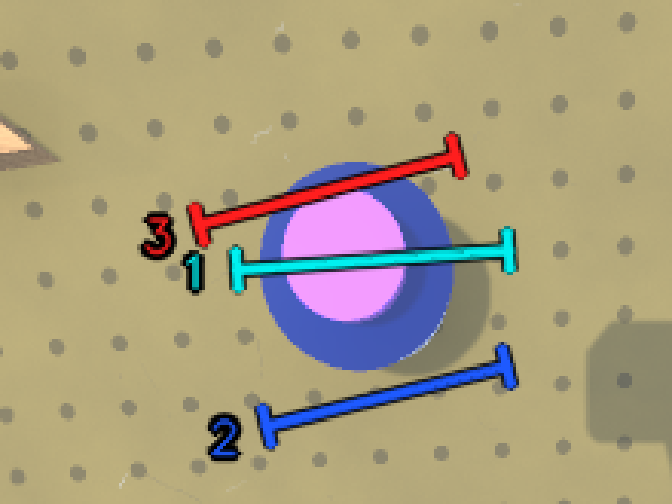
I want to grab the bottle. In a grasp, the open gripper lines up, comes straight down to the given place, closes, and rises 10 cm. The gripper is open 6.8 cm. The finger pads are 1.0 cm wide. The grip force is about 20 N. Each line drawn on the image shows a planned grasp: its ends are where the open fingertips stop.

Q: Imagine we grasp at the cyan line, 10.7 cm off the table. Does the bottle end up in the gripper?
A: Yes
